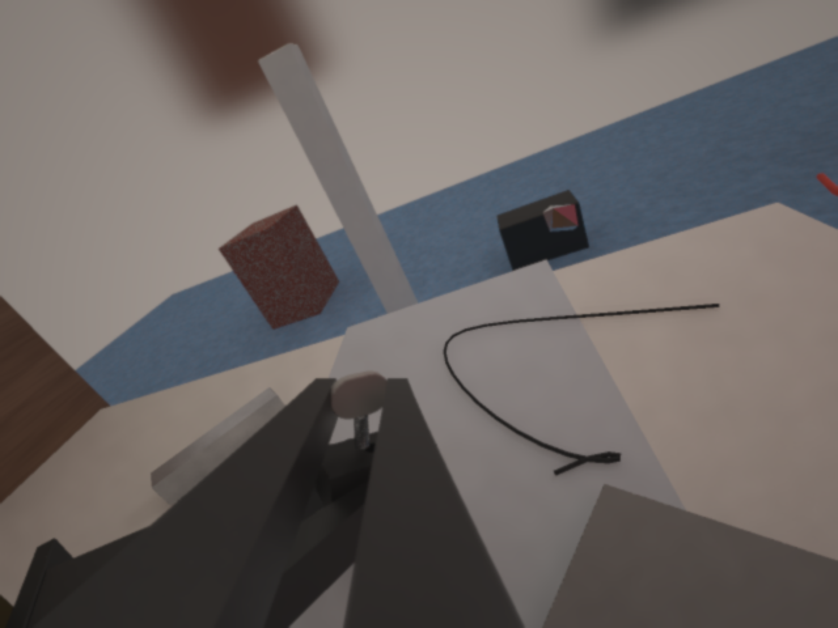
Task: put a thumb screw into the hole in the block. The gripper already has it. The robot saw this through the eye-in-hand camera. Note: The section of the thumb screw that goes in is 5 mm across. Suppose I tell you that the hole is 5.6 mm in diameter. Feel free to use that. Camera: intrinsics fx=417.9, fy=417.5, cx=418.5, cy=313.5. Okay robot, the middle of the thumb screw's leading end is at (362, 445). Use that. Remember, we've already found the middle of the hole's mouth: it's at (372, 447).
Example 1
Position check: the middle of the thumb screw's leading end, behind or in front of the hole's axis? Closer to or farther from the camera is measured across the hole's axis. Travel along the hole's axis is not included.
In front
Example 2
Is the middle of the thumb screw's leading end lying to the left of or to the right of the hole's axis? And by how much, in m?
Left, 0.0033 m
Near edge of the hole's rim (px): (372, 452)
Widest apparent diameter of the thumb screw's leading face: 15 px
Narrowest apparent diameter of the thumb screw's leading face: 8 px
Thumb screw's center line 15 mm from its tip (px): (360, 404)
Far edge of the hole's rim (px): (371, 443)
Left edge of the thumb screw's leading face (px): (354, 446)
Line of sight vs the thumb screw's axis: 58°
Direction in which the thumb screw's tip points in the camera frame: [0.00, 0.97, 0.26]
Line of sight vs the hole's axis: 57°
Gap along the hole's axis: 0.0021 m
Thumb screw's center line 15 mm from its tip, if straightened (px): (360, 404)
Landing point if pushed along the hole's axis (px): (362, 451)
